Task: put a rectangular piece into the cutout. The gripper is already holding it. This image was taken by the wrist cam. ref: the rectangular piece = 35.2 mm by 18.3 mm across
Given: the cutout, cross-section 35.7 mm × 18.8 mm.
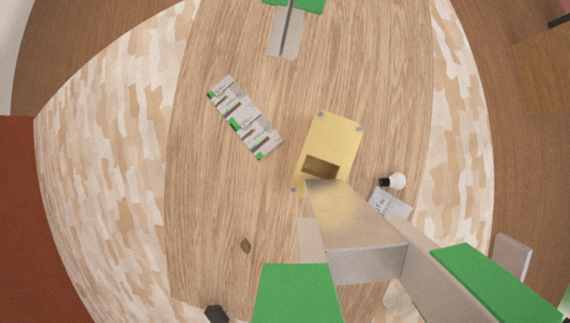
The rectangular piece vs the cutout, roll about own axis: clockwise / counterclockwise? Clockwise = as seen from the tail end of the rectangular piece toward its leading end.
Counterclockwise

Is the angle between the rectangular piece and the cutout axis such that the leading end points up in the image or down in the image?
Up

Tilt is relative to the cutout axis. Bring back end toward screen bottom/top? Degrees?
Toward screen top, 2°

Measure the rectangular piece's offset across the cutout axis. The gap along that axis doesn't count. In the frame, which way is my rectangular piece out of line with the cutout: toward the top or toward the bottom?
bottom

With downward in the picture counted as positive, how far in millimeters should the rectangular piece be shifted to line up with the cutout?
-16 mm

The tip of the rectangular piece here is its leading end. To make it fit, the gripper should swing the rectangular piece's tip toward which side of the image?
Right

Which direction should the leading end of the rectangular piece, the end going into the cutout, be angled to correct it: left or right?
right
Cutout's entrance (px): x=320, y=169
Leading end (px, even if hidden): x=322, y=188
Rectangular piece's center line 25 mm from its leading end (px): x=327, y=196
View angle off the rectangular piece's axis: 17 deg
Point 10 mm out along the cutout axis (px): x=321, y=170
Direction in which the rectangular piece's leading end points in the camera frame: [0.02, -0.13, 0.99]

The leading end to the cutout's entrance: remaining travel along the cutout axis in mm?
Unclear when looking along the axis: probably 4 to 26 mm. A side view would settle it.
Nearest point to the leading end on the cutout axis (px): x=322, y=171
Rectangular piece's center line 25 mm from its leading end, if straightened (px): x=325, y=194
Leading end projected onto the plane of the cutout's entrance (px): x=320, y=184
